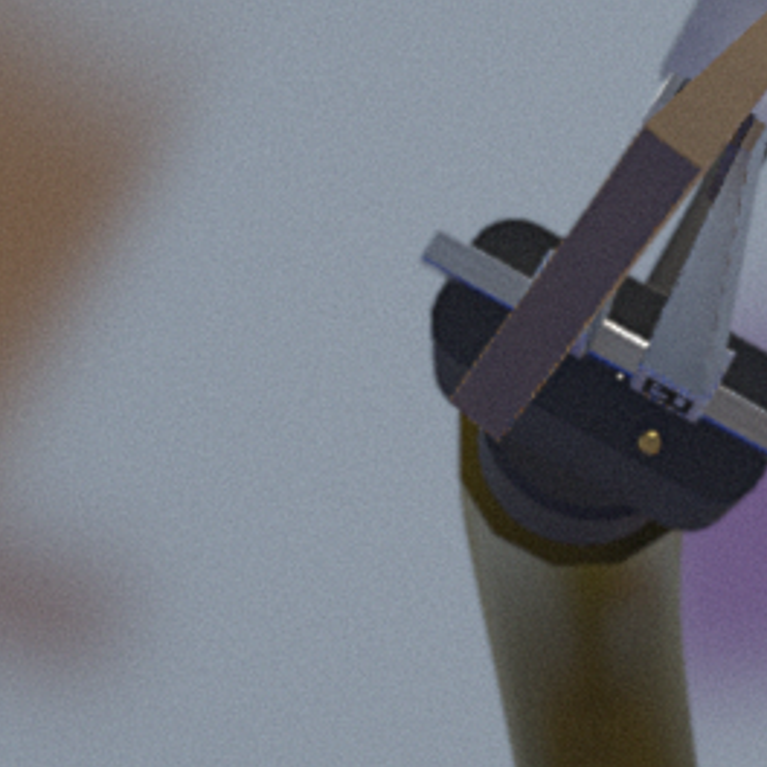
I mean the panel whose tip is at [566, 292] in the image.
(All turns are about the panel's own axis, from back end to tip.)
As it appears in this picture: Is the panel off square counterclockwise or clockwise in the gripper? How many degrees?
Clockwise, 8°
